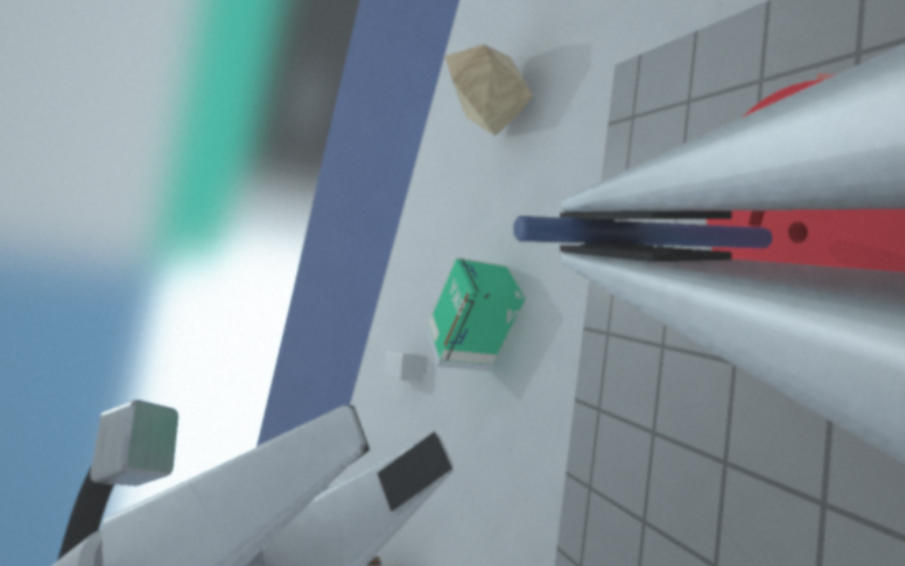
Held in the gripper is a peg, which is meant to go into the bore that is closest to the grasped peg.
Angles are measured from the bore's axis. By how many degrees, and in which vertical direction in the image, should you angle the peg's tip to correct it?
2° up
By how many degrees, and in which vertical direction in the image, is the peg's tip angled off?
2° down
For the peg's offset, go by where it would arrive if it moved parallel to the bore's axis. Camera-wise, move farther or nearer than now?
Nearer
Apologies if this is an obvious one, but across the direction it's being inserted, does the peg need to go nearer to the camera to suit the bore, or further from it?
nearer
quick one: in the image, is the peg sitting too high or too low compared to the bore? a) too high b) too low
b
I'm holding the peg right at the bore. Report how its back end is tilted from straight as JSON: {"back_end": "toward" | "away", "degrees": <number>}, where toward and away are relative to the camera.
{"back_end": "toward", "degrees": 5}
